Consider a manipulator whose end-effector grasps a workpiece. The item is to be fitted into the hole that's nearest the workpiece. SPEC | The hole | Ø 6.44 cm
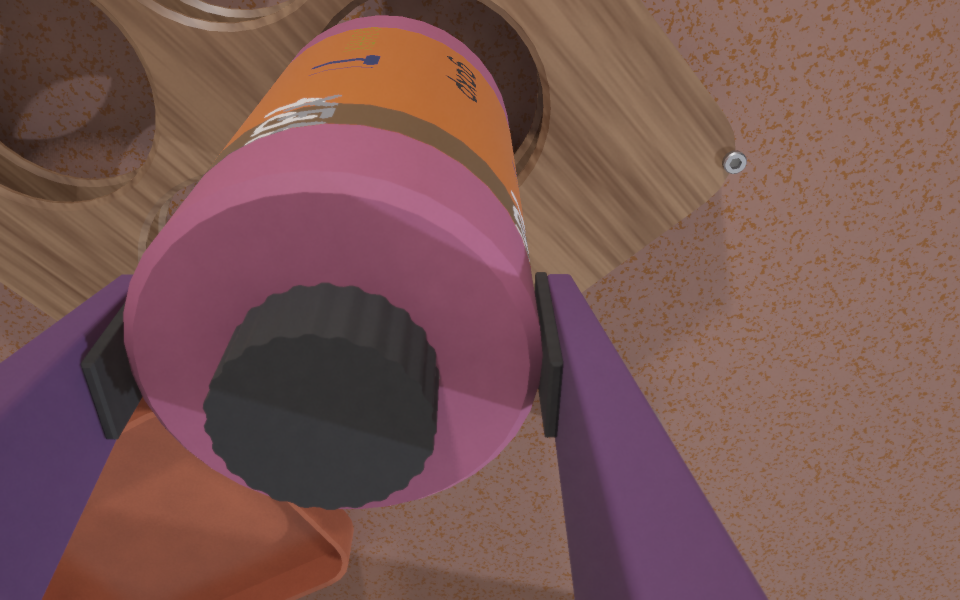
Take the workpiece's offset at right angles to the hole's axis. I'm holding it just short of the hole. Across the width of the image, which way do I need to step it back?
To the right.

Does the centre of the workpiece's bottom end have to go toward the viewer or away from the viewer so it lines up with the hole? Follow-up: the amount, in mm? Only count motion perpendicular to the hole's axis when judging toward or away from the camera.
toward, 2.9 mm

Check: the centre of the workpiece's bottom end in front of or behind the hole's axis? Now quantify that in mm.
behind, 2.9 mm
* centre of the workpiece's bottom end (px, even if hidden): [391, 136]
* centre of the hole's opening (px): [426, 113]
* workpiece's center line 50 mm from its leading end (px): [371, 222]
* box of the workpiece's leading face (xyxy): [281, 23, 500, 233]
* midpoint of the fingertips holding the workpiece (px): [351, 306]
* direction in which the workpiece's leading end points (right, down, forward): [-0.02, -0.53, 0.85]
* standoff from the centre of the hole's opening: 15.1 mm
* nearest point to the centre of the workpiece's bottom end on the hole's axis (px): [423, 132]
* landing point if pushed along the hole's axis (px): [396, 117]
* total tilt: 0.1°
